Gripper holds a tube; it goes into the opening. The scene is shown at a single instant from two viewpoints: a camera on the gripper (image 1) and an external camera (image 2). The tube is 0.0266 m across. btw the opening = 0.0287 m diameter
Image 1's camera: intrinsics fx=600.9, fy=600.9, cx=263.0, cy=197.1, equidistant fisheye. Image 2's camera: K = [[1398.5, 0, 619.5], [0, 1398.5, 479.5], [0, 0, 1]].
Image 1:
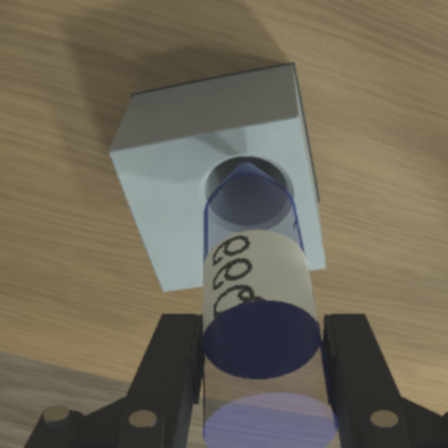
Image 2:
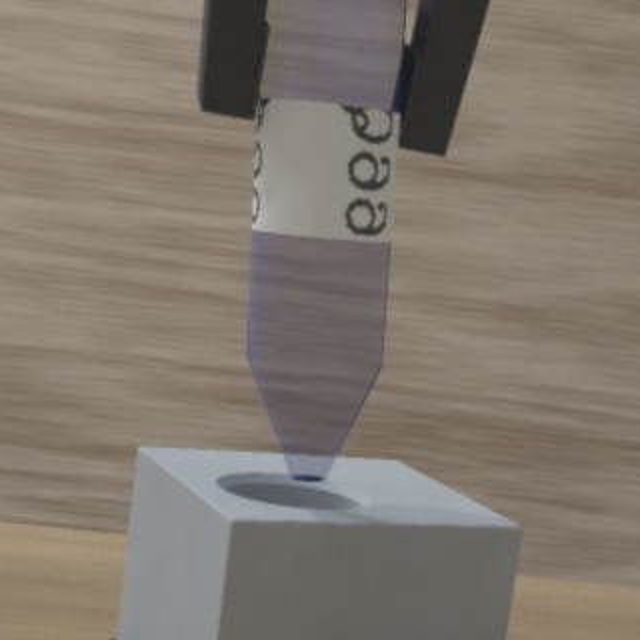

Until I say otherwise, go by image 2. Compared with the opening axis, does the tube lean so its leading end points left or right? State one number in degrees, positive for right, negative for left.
+4
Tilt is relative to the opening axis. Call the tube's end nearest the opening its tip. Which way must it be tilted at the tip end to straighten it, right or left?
left
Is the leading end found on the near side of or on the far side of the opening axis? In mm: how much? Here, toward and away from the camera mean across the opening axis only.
12.7 mm to the near side
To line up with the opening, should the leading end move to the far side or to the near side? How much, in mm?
12.7 mm to the far side
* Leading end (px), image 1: (246, 171)
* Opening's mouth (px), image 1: (246, 195)
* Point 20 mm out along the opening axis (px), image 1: (244, 230)
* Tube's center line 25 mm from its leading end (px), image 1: (250, 217)
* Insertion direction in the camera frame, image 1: [0.00, -0.56, 0.83]
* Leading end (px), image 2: (308, 478)
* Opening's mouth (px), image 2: (295, 490)
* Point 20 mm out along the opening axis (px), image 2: (307, 397)
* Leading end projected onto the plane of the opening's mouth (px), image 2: (304, 504)
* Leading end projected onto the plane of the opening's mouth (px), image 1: (246, 162)
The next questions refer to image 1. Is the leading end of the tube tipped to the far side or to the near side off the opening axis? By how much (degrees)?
0 degrees
